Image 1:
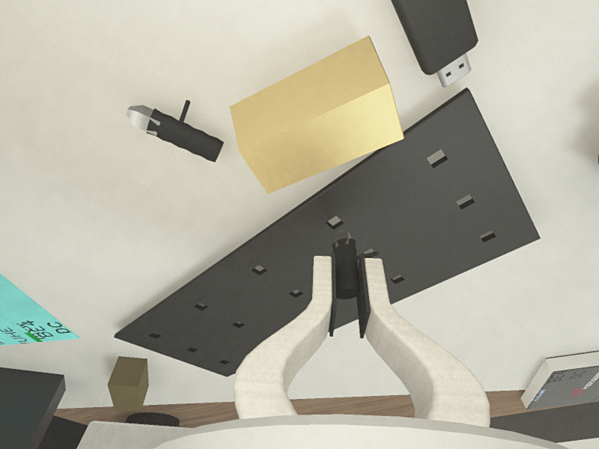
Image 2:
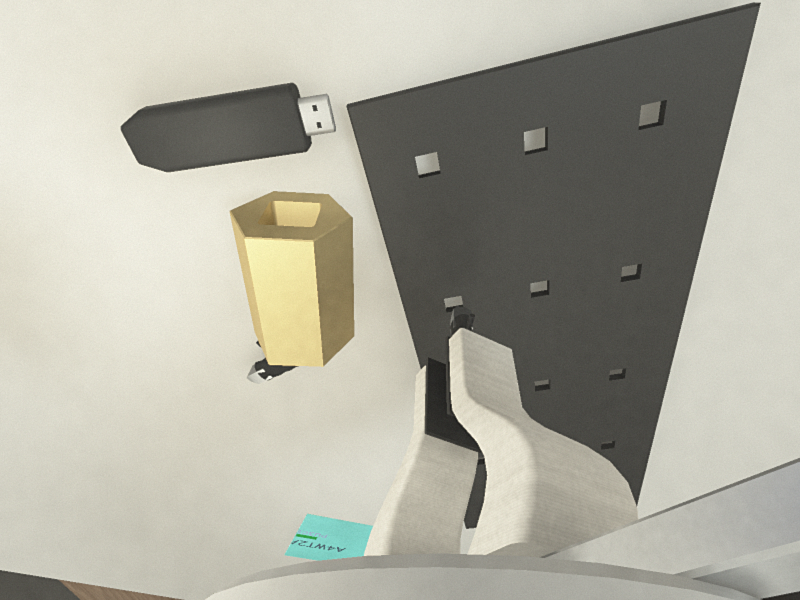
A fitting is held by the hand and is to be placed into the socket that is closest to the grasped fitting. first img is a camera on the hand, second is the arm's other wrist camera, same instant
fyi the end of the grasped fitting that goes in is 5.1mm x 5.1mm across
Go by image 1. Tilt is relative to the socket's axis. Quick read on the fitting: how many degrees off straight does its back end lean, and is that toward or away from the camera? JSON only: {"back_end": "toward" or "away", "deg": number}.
{"back_end": "toward", "deg": 2}
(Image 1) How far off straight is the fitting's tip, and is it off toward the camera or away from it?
2°, away from the camera
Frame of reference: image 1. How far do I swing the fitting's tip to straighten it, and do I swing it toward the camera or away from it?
2°, toward the camera
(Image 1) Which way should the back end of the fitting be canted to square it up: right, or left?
It should be canted right.
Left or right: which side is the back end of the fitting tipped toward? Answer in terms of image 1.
Left
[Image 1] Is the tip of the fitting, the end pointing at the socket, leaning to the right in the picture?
Yes
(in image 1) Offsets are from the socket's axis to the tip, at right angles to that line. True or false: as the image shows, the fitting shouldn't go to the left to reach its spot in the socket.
False
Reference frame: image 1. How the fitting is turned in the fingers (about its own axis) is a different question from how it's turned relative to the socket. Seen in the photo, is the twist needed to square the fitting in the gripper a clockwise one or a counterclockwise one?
It's a clockwise twist.
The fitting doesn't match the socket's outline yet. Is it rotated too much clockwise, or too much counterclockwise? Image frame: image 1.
It's rotated too much clockwise.
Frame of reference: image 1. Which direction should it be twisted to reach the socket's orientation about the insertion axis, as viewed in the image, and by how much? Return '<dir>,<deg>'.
counterclockwise,19
